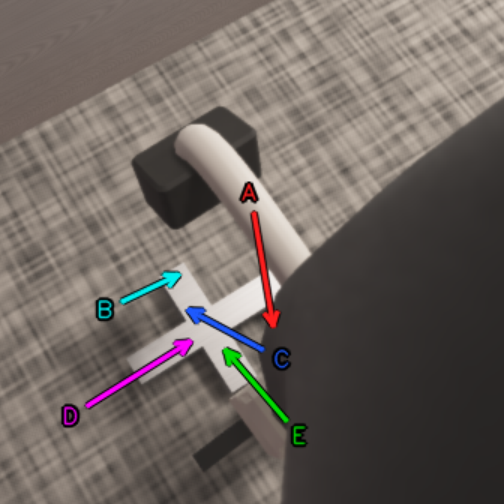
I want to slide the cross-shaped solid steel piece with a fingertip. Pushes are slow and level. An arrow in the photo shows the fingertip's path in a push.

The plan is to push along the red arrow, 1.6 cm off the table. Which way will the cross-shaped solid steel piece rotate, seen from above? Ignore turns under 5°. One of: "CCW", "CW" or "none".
CW
